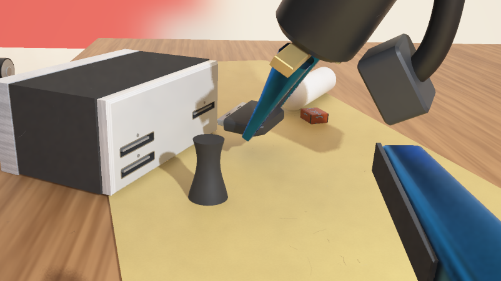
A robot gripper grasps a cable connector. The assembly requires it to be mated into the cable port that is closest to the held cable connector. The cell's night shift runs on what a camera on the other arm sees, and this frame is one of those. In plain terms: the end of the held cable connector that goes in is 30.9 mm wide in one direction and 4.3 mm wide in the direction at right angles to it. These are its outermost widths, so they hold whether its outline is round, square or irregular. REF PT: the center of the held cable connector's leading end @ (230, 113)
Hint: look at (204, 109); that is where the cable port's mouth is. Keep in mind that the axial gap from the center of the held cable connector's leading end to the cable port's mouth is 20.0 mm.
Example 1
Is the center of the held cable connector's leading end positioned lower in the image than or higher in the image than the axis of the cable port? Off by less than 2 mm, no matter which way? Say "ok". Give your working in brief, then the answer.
Leading end at (230, 113), cable port at (204, 109)
Gap along the axis ≈ 20.0 mm
Pushed straight in, it lands at (203, 108)
Its miss has a component of 0.8 px toward the top of the picture
Scale that way ≈ 1.47 px/mm
Offset = 0.8 / 1.47 = 0.5 mm
=> ok
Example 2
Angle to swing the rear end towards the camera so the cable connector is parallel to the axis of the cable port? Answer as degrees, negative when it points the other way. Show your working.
Leading end at (230, 113)
30 mm back along its center line: (269, 121)
If it were straight, that would be at (272, 119)
The difference has a component of 1.9 px nearer to the camera
At about 0.52 px/mm, that's 1.9 / 0.52 = 3.7 mm
Its rear end leans asin(3.7 / 30) = 7° that way, so its leading end points further from the camera
=> -7
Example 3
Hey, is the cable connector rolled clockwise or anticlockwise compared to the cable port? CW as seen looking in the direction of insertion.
Anticlockwise
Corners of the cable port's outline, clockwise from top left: (192, 112), (214, 101), (214, 107), (192, 119)
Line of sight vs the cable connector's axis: 59°
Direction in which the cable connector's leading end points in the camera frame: [-0.84, -0.19, 0.50]
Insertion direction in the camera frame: [-0.91, -0.16, 0.39]
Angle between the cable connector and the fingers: 59°
